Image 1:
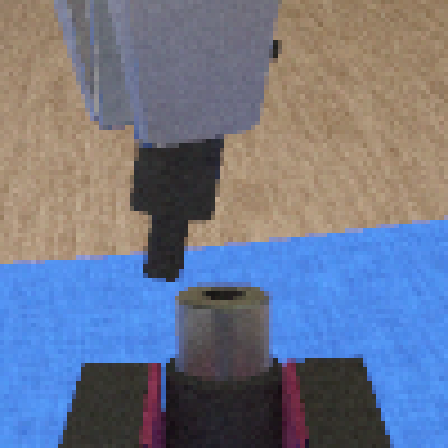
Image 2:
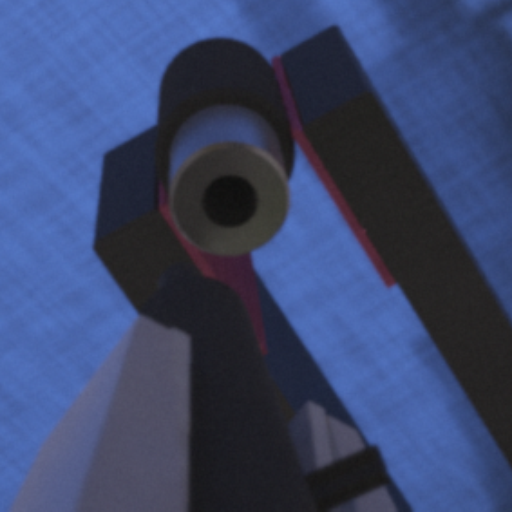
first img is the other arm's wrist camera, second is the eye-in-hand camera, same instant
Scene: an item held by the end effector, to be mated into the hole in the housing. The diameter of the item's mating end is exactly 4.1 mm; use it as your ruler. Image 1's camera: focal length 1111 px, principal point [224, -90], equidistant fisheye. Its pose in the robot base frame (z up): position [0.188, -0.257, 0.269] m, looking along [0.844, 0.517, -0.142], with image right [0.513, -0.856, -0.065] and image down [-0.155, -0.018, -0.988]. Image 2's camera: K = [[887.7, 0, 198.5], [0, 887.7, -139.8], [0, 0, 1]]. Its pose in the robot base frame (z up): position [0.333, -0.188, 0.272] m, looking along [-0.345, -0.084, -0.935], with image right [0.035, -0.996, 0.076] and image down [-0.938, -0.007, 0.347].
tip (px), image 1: [161, 276]
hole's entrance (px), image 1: [223, 294]
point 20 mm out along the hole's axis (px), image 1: [222, 115]
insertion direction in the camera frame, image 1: [0.00, 1.00, -0.08]
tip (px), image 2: [181, 285]
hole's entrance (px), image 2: [230, 201]
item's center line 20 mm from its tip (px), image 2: [218, 451]
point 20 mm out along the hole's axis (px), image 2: [246, 360]
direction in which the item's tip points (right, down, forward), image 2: [-0.13, -0.04, 0.99]
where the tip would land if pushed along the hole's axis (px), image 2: [181, 265]
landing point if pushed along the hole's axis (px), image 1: [162, 301]
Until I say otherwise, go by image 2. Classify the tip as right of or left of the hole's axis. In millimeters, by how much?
left, 4 mm
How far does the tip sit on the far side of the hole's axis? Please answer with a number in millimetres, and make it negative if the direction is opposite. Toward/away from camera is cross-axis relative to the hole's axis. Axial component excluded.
+6
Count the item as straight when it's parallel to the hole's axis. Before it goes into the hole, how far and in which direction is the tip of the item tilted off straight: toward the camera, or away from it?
5° away from the camera
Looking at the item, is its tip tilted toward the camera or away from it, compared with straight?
away
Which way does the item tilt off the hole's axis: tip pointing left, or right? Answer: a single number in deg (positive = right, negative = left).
-7
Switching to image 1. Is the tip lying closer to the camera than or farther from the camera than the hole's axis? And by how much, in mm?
closer, 3 mm
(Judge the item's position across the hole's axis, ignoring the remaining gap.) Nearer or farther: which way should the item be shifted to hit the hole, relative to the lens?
Farther
